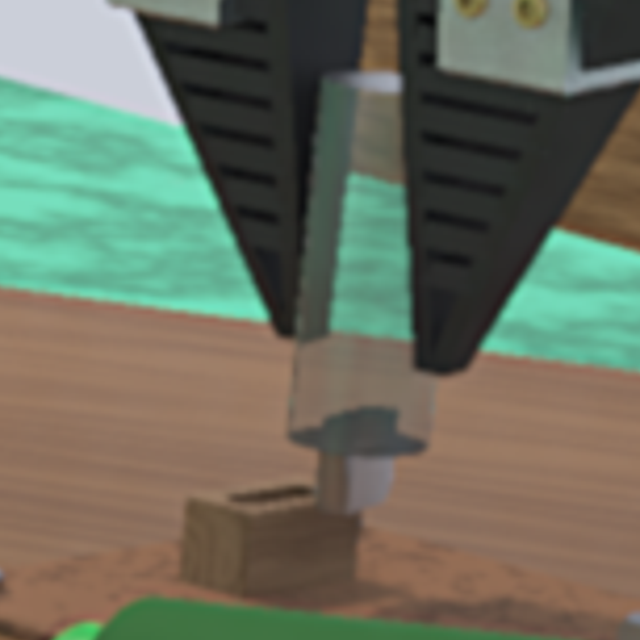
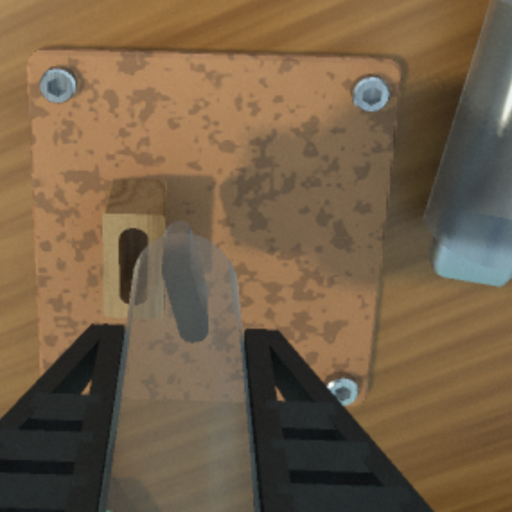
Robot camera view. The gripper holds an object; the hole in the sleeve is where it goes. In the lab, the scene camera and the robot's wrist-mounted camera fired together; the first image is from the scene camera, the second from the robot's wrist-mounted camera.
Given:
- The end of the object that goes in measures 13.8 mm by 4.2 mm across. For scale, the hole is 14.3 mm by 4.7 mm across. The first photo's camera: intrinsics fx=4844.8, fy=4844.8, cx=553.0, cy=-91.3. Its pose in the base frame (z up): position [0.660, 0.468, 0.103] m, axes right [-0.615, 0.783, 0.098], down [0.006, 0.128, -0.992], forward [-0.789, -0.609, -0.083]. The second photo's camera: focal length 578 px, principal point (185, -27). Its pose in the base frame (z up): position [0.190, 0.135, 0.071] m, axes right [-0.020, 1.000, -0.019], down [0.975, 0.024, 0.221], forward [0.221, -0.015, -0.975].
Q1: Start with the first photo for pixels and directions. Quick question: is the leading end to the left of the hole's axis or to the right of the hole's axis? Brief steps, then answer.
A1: Leading end at (351, 505), hole at (275, 494)
Gap along the axis ≈ 0.2 mm
Pushed straight in, it lands at (351, 507)
Its miss has a component of 76.7 px to the right
Scale that way ≈ 9.09 px/mm
Offset = 76.7 / 9.09 = 8.4 mm
=> right
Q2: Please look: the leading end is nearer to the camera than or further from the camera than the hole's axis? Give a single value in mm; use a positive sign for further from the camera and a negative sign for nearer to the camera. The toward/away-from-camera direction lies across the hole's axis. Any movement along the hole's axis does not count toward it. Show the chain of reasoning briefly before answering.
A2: The first photo: leading end at (351, 505), hole at (275, 494)
The second photo: leading end at (186, 253), hole at (133, 267)
Let g be the gap along the axis, d the offset away from the first photo's camera, and s the offset to the right in the first photo
s ≈ 8.4 mm
In the first photo it looks -0.4 mm out along the axis: 0.98 g + 0.21 d = -0.4
In the second photo it looks 8.0 mm across the axis (right is positive): -0.73 d + 0.68 s = 8.0
Solving: g = 0.3 mm, d = -3.1 mm
=> -3.1
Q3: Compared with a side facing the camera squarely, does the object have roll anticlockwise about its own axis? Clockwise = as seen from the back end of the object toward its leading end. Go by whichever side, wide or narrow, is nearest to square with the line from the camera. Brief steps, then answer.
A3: Across its leading end, its midline runs from (336, 502) to (366, 508)
Square to the camera, that would run from (334, 503) to (368, 507)
So it's rolled about 24° clockwise
=> no
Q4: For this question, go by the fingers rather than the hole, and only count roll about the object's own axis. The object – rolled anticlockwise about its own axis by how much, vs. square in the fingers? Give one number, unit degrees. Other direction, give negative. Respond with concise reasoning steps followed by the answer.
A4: Across its leading end, its midline runs from (336, 502) to (366, 508)
Square in the fingers, that would run from (338, 502) to (364, 508)
So it's rolled about 15° anticlockwise
=> 15
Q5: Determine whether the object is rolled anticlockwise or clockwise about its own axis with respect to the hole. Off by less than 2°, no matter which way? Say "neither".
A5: anticlockwise
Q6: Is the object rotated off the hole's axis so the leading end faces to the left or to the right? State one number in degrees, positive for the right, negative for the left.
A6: 0
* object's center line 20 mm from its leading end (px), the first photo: (370, 325)
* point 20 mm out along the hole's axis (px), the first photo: (292, 316)
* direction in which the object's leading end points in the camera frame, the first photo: [-0.11, 0.99, 0.07]
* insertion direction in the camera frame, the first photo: [-0.10, 0.99, 0.08]
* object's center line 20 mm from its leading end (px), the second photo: (183, 362)
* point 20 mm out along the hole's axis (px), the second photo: (117, 380)
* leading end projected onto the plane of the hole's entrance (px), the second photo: (186, 252)
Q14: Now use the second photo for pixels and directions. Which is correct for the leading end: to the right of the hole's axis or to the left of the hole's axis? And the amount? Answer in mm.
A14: right, 8.2 mm
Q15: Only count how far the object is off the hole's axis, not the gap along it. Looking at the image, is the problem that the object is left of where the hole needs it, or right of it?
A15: It's right of it.
